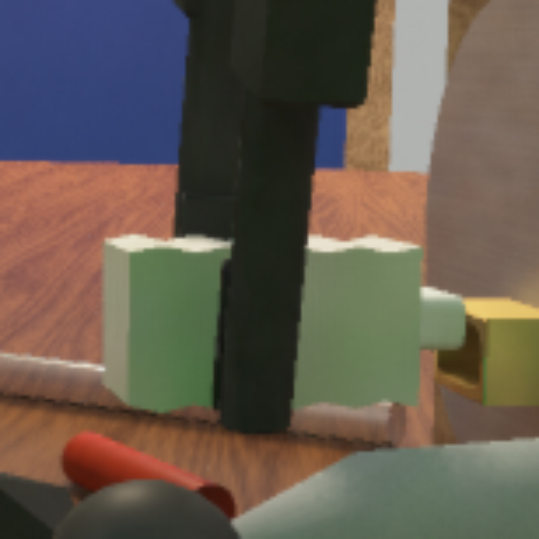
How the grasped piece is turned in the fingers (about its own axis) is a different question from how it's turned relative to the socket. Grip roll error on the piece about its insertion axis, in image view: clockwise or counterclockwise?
counterclockwise

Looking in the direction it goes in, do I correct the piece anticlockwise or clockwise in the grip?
clockwise

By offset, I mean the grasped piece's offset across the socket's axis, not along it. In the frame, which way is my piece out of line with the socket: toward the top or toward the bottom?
top

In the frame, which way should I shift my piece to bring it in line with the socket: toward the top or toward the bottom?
bottom

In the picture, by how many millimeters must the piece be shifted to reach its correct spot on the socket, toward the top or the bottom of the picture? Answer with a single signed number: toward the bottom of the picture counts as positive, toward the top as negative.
+5 mm
